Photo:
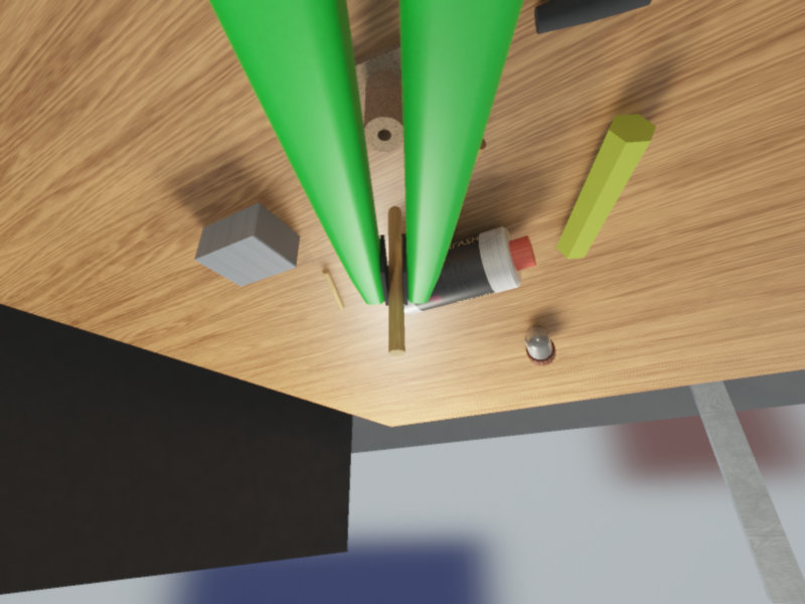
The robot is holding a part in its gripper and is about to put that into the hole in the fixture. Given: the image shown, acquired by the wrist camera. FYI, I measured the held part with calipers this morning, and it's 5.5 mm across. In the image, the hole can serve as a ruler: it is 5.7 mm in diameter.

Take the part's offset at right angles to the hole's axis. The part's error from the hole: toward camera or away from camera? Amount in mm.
Away from camera, 11.4 mm.

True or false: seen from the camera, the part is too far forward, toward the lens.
False

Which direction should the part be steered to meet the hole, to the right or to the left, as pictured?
It should be steered to the left.
